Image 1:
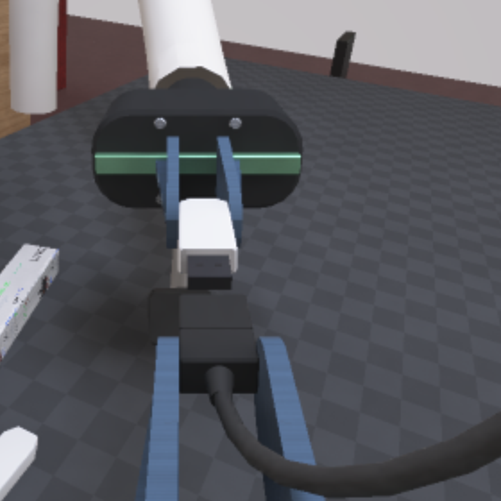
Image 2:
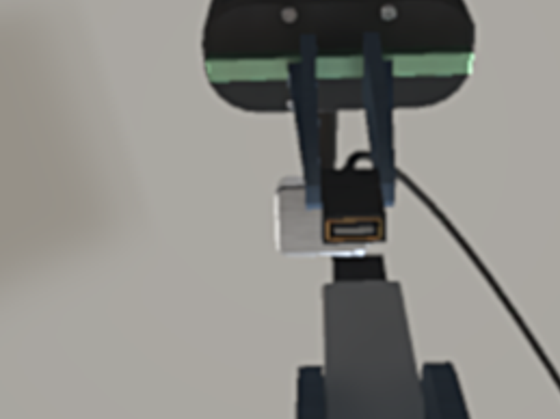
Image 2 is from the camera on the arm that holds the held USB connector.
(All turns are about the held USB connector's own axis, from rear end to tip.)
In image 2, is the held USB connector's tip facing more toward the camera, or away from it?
Away
